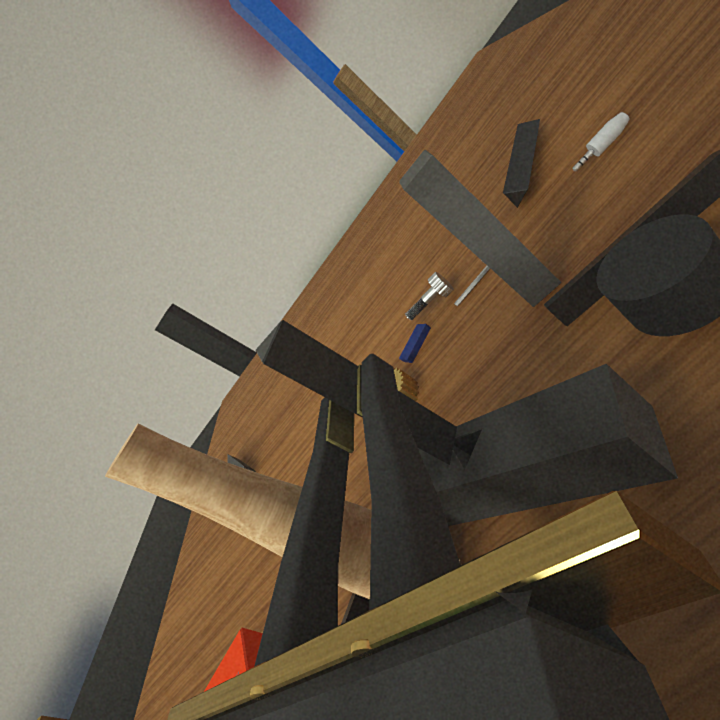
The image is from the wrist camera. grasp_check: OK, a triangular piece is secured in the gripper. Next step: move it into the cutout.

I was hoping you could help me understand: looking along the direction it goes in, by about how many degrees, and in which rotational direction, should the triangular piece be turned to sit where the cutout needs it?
15° clockwise
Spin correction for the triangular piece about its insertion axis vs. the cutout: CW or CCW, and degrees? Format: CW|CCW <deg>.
CW 15
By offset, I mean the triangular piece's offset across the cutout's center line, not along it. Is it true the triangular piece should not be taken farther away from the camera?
Yes
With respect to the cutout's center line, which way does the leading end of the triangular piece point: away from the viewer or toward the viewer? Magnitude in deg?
Away, 4°
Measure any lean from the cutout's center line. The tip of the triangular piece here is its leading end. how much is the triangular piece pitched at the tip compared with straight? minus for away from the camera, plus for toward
-4°
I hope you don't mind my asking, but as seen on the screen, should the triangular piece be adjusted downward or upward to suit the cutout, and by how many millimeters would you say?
Upward, 4.0 mm
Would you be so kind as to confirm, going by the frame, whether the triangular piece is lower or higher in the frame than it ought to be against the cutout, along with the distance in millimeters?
Lower, 4.0 mm
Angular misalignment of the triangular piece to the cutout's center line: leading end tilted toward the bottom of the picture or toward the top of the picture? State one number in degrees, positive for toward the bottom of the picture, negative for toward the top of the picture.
-1
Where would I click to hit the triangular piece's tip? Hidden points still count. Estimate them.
[445, 446]
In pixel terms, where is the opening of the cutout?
[464, 446]
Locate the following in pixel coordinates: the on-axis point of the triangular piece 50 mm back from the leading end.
[354, 394]
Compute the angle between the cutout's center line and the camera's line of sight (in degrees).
49°
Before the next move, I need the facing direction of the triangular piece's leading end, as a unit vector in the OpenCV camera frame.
[0.76, 0.47, 0.45]
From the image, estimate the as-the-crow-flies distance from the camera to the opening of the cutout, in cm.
17.4 cm
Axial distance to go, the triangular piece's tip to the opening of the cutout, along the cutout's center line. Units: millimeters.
2.2 mm
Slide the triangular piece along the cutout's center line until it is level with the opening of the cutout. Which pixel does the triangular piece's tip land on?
[449, 448]
